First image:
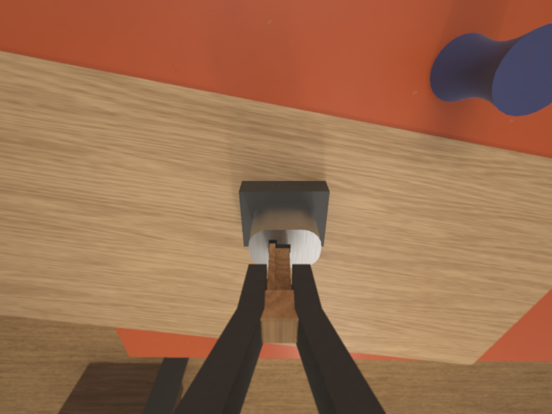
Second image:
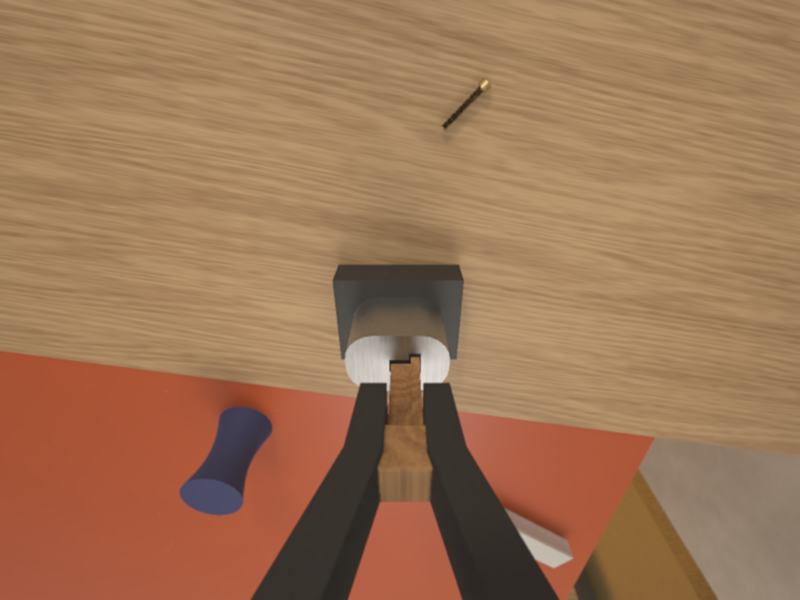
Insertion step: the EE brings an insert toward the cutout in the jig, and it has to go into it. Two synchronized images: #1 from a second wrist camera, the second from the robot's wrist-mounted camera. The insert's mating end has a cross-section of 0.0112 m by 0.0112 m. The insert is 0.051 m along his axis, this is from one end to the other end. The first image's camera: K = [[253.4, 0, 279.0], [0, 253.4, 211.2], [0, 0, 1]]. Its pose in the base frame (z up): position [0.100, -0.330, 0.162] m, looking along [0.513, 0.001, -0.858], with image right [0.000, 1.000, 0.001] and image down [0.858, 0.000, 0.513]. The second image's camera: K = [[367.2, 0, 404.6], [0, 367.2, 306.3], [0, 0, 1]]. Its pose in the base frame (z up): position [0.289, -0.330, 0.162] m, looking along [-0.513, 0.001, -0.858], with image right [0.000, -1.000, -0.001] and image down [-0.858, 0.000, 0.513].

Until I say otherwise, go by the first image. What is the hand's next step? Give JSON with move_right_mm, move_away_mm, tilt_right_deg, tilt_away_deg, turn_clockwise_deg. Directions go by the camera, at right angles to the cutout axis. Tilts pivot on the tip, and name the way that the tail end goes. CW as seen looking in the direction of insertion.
{"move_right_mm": 0.0, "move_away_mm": -0.4, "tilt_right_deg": 0, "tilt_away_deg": 0, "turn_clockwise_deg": 0}
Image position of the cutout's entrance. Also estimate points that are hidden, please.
x=279, y=248
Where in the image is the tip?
x=279, y=251
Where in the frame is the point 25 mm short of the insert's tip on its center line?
x=279, y=284
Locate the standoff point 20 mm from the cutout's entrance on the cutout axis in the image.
x=279, y=273
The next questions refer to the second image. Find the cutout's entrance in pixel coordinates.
x=405, y=366
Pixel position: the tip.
x=405, y=367
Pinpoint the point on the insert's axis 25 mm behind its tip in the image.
x=405, y=416
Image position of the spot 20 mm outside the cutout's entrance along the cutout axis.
x=404, y=402
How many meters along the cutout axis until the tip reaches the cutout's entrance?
0.0016 m
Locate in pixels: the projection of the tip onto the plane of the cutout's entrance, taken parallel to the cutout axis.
x=405, y=365
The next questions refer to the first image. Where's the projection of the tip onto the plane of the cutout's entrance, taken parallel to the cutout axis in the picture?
x=279, y=249
